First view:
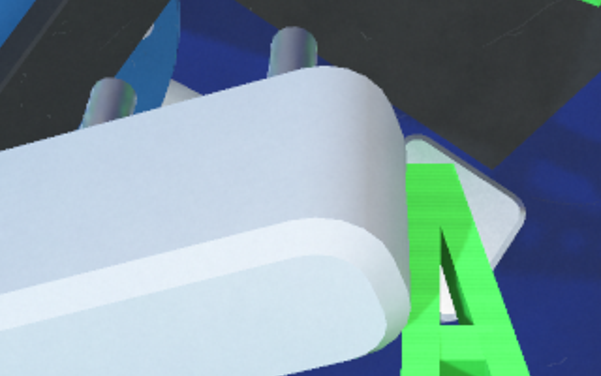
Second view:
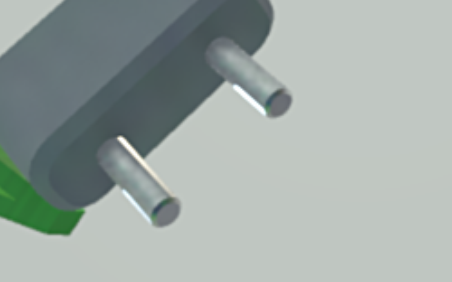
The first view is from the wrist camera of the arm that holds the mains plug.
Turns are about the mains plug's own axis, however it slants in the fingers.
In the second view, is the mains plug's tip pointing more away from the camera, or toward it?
Toward
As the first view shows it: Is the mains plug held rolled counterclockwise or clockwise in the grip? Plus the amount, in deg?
16° counterclockwise
